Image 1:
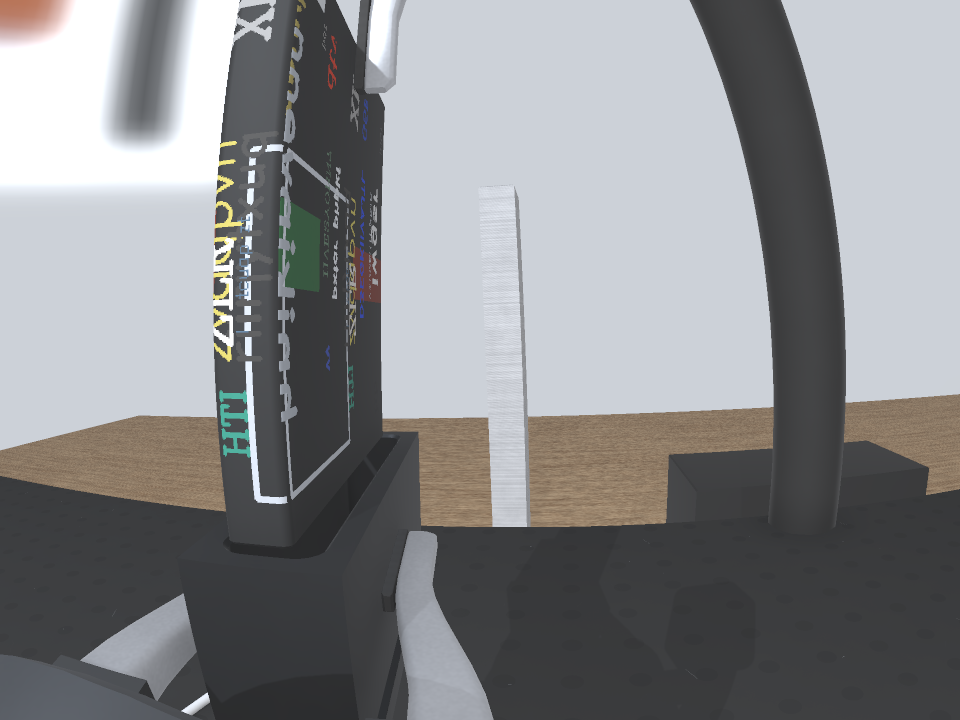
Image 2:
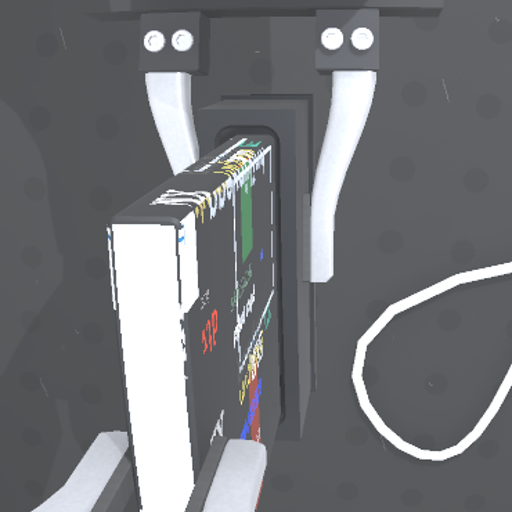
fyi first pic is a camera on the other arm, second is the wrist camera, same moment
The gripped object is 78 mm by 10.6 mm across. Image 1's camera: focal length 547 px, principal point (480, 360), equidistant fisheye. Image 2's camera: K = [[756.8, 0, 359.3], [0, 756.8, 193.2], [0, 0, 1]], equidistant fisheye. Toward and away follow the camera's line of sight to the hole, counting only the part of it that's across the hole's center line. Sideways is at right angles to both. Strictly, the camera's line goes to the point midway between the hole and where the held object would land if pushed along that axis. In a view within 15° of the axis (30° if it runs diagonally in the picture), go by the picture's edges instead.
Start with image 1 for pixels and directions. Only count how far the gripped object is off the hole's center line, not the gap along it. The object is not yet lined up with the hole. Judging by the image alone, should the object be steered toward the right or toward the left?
Toward the right

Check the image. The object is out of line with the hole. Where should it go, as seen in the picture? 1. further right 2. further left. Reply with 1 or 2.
1
